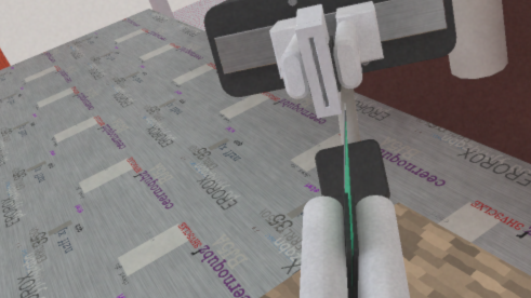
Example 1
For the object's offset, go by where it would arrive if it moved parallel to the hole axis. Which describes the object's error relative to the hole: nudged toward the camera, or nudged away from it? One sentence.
It's nudged toward the camera.
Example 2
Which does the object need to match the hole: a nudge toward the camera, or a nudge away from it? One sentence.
It needs a nudge away from the camera.
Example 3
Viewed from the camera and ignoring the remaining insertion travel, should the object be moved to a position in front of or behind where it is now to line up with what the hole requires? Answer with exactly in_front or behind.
behind
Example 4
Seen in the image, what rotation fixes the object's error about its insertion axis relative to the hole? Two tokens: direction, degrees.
anticlockwise 11
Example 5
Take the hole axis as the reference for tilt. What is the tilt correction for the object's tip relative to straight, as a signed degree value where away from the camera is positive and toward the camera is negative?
+2°
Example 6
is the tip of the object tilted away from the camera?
no
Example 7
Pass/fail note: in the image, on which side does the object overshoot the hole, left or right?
Right
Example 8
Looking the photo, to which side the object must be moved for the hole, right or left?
Left
